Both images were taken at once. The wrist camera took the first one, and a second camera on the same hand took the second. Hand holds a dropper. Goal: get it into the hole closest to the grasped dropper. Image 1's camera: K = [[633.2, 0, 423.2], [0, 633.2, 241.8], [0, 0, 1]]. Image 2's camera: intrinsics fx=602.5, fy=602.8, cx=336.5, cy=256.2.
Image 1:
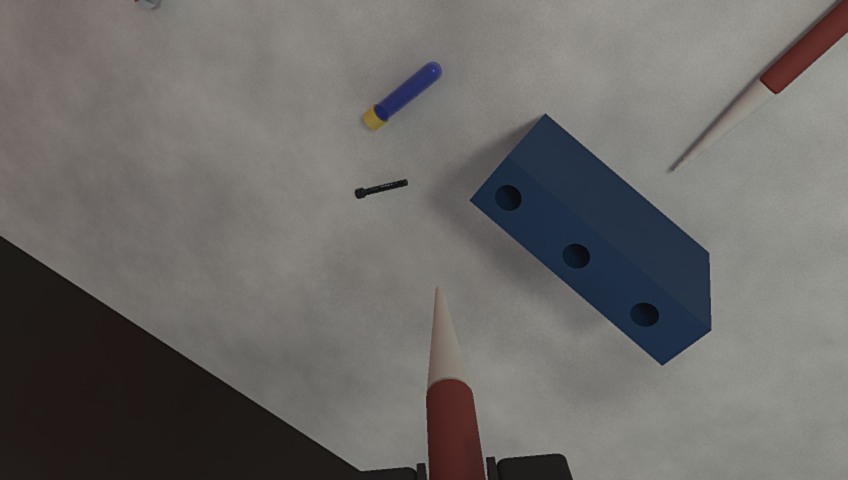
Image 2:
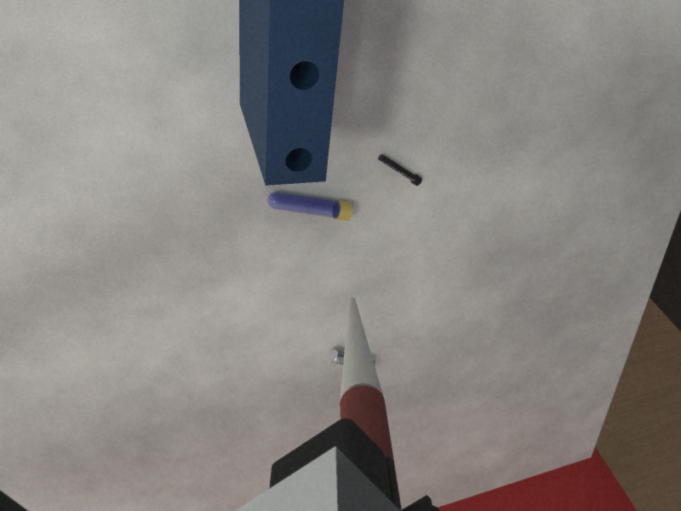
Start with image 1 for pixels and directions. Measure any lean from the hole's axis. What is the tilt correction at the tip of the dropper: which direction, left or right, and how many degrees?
Right, 23°
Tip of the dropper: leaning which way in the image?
Left
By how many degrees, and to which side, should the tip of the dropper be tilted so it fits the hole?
23° to the right
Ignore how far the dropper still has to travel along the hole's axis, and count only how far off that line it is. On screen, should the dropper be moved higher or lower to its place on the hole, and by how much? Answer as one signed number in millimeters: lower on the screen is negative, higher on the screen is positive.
-1.2 mm
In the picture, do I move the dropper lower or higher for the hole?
Move it lower in the picture.
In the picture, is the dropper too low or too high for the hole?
It's too high in the picture.
